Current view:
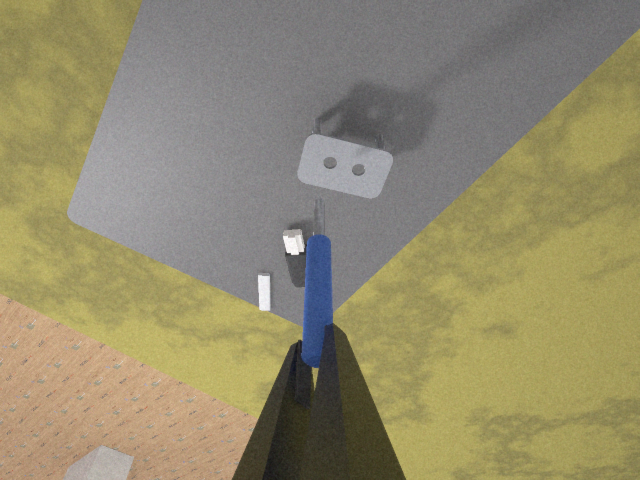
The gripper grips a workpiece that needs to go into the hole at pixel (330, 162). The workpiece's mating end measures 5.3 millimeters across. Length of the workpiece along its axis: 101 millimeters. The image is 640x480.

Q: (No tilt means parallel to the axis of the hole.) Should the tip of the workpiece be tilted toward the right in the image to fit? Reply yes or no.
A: yes
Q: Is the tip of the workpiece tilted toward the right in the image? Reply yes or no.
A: no
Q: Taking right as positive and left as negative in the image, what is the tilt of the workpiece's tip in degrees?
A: -2°
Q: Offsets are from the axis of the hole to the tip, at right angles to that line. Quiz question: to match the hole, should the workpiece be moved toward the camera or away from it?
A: Toward it
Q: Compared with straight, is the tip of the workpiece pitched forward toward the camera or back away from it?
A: The tip is pitched back away from the camera.
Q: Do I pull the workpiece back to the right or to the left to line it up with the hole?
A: right
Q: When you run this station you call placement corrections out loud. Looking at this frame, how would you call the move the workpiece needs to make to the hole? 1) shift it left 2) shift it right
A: 2
